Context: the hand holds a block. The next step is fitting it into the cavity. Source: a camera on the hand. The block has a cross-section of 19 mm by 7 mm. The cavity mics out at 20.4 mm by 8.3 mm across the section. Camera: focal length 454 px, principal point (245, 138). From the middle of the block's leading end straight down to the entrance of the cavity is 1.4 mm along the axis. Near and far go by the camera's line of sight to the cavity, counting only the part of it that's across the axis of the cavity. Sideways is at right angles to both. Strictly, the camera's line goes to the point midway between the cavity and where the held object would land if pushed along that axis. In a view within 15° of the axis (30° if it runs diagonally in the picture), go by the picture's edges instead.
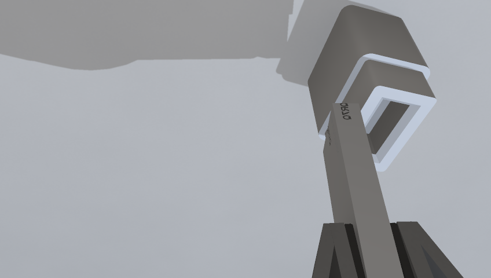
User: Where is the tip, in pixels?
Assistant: (339, 128)
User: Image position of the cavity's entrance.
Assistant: (380, 132)
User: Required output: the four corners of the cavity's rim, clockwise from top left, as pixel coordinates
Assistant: (384, 103), (411, 109), (377, 158), (352, 154)
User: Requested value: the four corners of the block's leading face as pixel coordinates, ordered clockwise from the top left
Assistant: (332, 102), (358, 102), (346, 151), (322, 151)
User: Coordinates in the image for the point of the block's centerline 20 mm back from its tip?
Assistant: (351, 184)
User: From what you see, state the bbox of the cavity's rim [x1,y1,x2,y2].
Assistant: [352, 103, 411, 158]
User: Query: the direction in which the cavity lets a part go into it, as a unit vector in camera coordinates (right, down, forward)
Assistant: [-0.03, -0.70, 0.72]
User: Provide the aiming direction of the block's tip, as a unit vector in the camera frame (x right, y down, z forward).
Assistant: [0.00, -0.72, 0.70]
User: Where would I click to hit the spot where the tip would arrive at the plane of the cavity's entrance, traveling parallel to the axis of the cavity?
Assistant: (338, 125)
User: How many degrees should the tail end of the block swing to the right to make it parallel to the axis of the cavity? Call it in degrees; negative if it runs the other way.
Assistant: 2
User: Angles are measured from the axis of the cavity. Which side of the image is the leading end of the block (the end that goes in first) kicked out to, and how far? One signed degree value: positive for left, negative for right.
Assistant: -2°
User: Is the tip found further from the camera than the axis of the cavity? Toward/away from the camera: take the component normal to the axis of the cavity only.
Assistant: no
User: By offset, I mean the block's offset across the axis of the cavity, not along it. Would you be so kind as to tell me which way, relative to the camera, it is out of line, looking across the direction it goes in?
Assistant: Toward the camera
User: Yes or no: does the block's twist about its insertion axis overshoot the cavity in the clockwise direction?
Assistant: No
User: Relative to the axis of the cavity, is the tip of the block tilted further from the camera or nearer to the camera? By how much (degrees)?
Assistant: 1° nearer
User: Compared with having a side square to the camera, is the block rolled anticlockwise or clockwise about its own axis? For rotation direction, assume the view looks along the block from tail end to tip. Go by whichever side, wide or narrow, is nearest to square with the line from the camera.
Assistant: clockwise
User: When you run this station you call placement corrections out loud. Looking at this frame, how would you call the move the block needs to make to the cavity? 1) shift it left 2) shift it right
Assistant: 2
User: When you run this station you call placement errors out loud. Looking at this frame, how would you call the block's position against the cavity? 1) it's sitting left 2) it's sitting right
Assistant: 1
